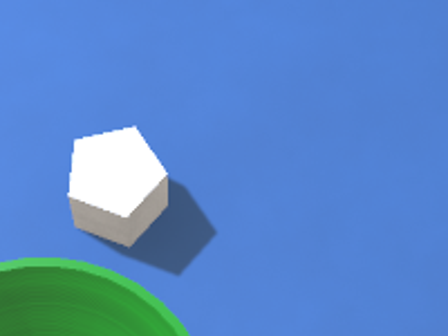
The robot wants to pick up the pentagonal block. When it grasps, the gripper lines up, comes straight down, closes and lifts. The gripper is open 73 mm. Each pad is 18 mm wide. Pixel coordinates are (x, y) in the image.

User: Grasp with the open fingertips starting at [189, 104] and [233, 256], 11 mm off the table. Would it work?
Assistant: No
